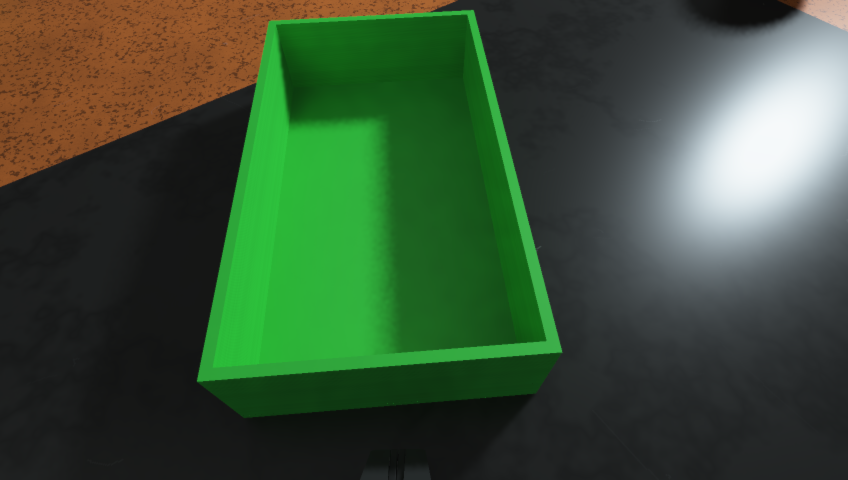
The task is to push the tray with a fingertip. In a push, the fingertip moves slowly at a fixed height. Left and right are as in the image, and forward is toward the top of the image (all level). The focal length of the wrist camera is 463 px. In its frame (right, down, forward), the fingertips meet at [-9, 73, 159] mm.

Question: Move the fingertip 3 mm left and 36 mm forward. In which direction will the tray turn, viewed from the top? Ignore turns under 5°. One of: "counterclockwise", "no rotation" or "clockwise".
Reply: no rotation
